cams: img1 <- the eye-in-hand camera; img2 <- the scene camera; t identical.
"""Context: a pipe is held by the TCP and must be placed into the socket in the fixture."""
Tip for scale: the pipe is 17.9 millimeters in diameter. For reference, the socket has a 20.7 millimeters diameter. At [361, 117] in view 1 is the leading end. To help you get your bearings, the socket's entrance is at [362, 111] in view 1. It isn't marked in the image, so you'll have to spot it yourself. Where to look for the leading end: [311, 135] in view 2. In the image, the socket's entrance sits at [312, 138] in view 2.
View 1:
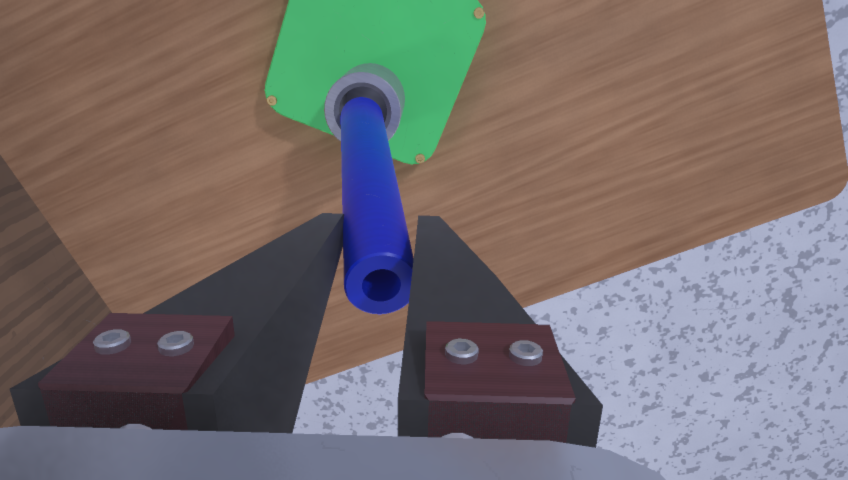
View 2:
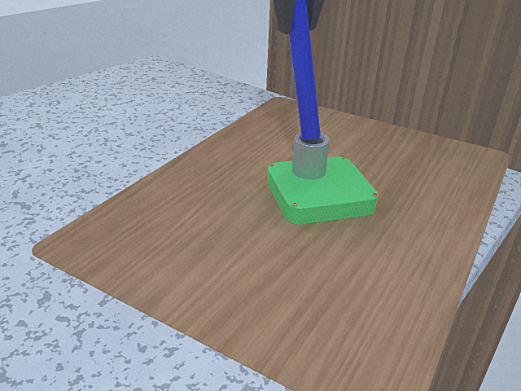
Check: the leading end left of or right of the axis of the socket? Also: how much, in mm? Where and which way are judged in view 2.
Left, 1.4 mm
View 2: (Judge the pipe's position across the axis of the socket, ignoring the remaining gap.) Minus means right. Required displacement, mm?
-1.4 mm
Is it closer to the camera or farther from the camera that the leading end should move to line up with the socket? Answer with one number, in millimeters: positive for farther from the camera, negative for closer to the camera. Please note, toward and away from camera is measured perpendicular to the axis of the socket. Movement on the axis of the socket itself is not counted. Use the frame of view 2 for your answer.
-1.7
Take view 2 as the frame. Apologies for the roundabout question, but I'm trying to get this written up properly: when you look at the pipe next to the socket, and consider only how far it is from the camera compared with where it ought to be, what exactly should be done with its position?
Move it closer to the camera
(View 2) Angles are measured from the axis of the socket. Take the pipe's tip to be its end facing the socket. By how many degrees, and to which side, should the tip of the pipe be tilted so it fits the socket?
11° to the left
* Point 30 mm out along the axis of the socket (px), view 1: [353, 126]
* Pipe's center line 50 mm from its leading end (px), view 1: [367, 162]
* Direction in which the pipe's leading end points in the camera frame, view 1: [-0.13, -0.49, 0.86]
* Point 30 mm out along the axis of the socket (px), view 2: [315, 108]
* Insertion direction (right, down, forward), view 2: [-0.03, 0.84, 0.54]
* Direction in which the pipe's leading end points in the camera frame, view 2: [0.16, 0.84, 0.52]
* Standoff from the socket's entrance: 1.9 mm
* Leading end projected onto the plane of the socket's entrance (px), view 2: [310, 137]
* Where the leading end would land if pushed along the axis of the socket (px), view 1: [362, 117]
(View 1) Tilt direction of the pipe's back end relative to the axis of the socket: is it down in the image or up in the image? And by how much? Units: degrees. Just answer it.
Down, 7°
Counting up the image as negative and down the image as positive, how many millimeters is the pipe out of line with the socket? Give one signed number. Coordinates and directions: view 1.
+2.1 mm
